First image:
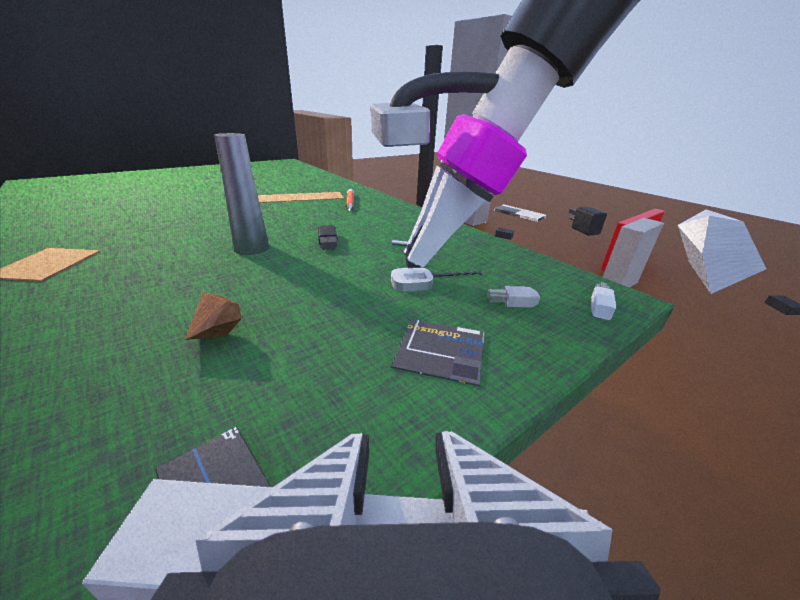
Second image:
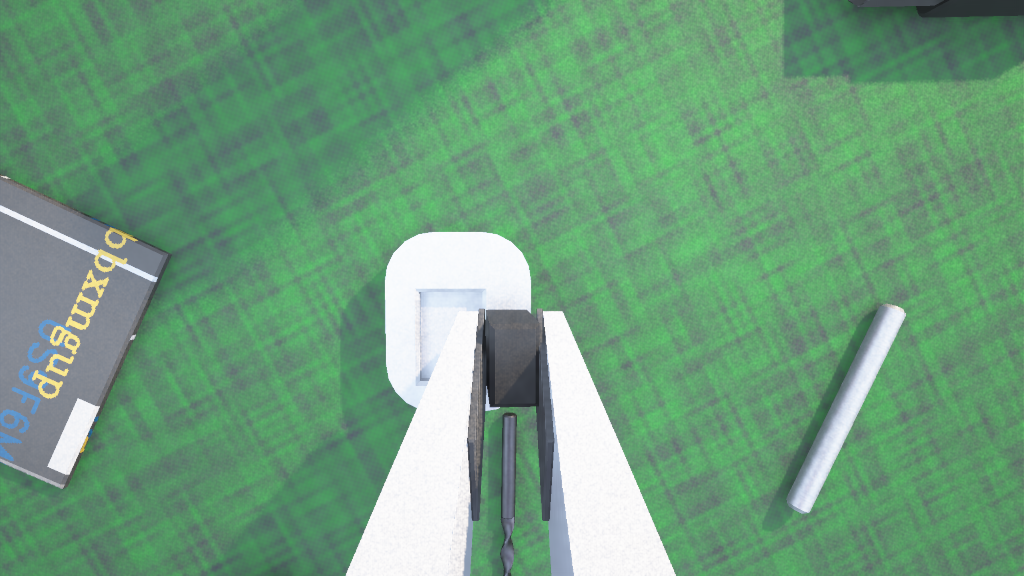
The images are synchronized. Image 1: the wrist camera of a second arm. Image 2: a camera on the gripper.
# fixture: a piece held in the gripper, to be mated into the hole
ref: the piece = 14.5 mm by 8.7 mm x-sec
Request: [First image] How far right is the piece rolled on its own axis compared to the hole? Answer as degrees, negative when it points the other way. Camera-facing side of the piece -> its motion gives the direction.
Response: 0

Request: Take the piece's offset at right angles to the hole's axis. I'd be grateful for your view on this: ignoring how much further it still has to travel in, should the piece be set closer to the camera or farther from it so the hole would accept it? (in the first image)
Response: closer
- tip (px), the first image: (413, 266)
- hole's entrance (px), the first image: (415, 275)
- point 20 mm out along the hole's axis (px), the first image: (416, 256)
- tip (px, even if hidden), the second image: (505, 343)
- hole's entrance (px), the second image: (450, 337)
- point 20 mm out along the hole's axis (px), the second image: (442, 355)
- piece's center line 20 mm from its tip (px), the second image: (514, 363)
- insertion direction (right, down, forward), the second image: [-0.03, -0.07, 1.00]
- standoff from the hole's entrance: 4 mm
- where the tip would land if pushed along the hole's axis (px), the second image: (505, 340)
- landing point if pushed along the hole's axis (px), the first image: (413, 270)

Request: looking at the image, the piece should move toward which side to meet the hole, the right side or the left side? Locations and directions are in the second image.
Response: the left side

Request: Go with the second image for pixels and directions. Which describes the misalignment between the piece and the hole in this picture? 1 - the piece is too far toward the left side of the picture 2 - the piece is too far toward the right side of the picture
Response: 2
